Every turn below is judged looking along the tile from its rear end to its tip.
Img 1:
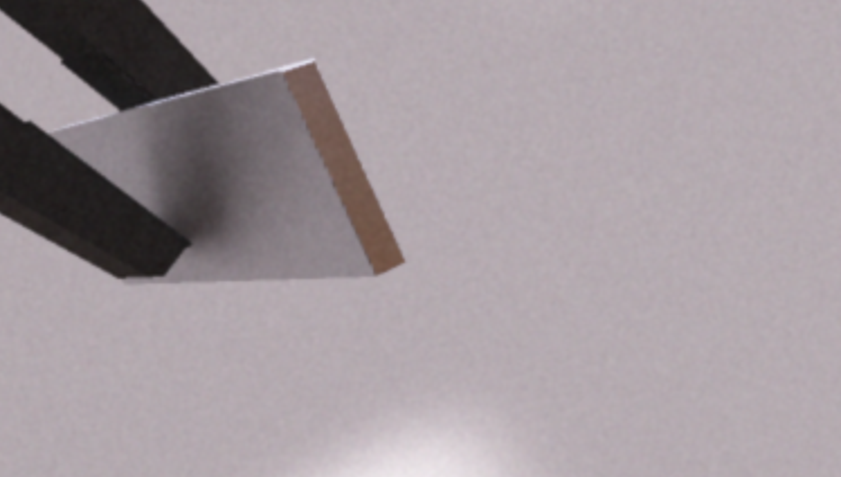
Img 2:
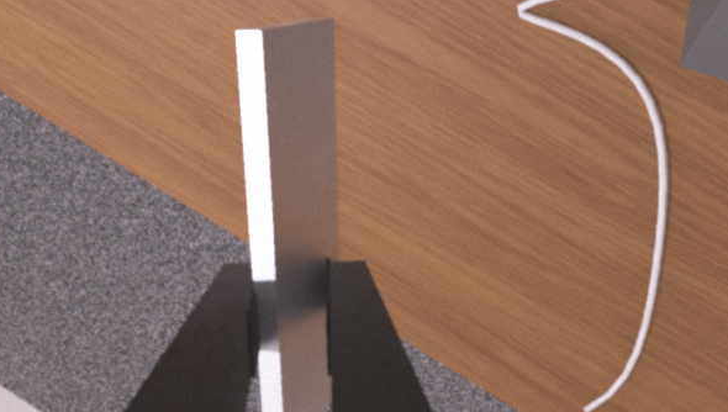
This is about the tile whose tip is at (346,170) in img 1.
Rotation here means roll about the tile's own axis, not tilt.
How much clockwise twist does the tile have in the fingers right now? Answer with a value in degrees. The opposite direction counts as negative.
-27.3
